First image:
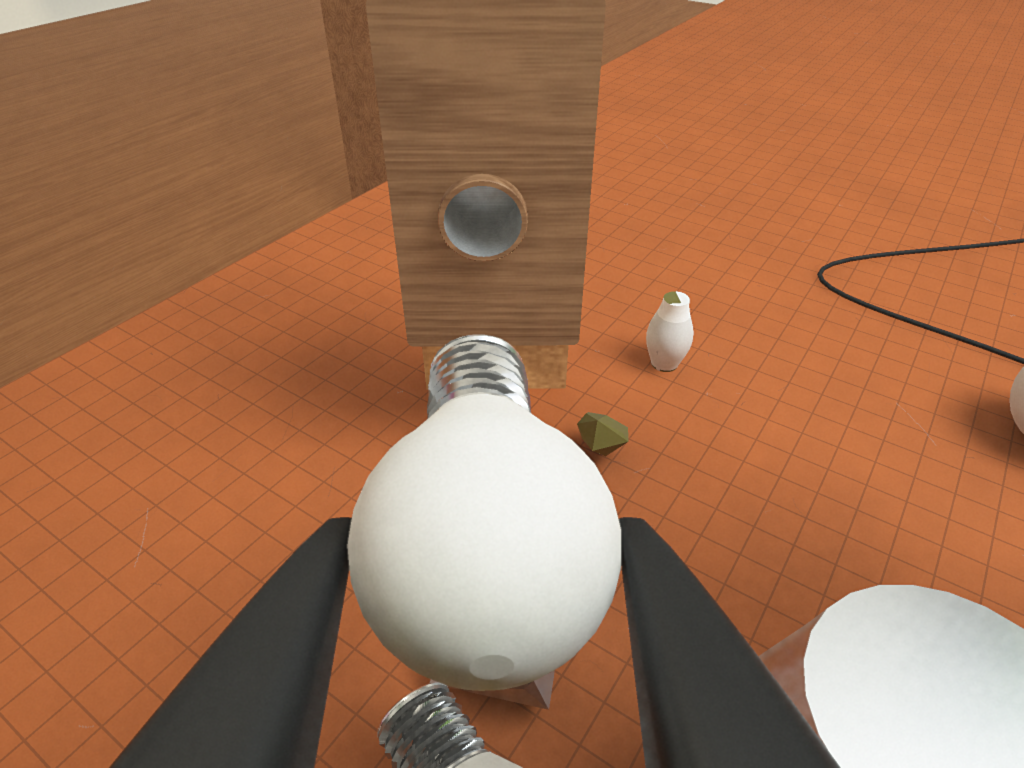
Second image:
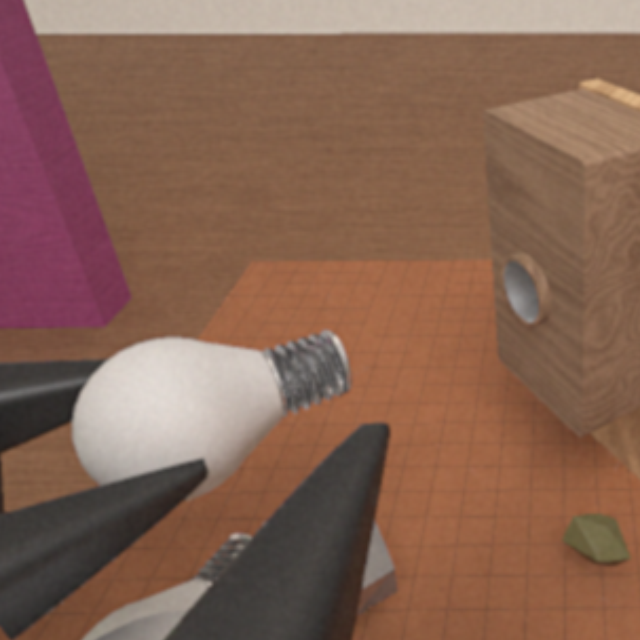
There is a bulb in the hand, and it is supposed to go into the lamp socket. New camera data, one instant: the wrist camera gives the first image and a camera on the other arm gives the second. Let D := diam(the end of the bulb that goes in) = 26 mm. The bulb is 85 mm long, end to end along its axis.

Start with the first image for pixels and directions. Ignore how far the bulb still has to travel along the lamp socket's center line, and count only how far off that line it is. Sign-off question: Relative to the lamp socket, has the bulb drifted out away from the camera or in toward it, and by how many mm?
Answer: Out away from the camera, 1.2 mm

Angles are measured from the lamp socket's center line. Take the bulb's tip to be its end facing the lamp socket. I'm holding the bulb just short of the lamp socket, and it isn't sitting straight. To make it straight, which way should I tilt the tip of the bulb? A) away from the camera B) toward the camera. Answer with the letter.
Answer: B

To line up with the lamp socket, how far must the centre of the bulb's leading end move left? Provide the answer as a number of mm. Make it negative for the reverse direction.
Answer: 0.0

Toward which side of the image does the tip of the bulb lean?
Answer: Left
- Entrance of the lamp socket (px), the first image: (482, 222)
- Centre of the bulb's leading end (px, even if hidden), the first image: (477, 372)
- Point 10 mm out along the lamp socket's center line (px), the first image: (482, 236)
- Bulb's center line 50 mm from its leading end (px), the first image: (484, 513)
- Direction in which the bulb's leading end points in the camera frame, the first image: [-0.07, -0.61, 0.79]
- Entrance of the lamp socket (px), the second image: (521, 291)
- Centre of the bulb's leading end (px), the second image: (338, 361)
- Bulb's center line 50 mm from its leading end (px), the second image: (196, 410)
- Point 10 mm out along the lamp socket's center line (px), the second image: (500, 298)
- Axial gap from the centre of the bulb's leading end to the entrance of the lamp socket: 80.7 mm
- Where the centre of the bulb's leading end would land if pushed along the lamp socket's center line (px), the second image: (521, 293)
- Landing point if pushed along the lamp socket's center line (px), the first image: (482, 225)

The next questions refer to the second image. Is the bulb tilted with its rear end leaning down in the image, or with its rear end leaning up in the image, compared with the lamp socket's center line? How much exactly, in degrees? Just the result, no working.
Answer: Up, 1°

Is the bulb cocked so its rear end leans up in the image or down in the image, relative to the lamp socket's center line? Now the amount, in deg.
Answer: Up, 1°
